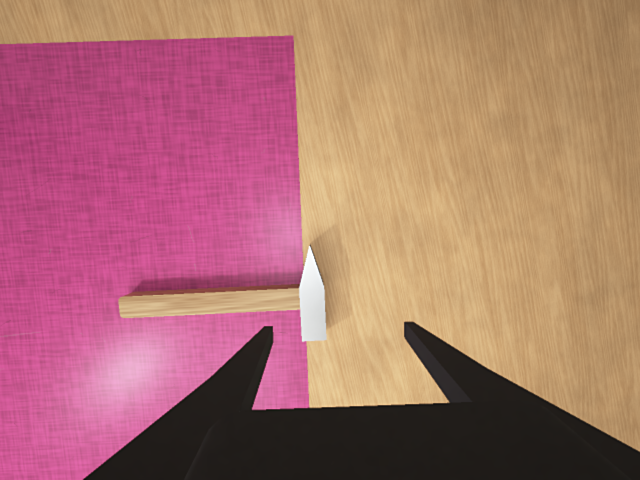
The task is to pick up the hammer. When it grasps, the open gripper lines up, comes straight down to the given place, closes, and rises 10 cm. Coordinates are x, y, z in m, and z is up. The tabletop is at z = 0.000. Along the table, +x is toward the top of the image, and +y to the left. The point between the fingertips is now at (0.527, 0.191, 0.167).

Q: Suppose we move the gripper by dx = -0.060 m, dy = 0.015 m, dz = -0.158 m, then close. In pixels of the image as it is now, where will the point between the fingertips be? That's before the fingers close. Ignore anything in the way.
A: (312, 326)

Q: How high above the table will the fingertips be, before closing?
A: 0.009 m

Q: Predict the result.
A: It's held firmly, and lifts cleanly.

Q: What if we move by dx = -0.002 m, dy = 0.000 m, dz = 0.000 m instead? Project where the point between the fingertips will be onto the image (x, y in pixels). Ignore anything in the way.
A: (338, 335)

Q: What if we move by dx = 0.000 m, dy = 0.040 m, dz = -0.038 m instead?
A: (270, 307)
